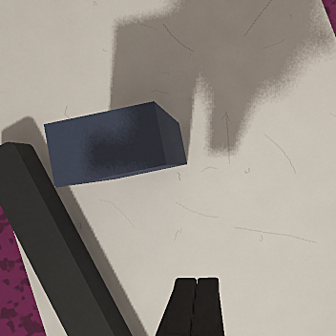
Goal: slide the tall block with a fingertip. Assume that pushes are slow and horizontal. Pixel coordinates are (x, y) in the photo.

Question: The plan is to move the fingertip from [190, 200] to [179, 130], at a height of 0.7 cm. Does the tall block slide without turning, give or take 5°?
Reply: No.
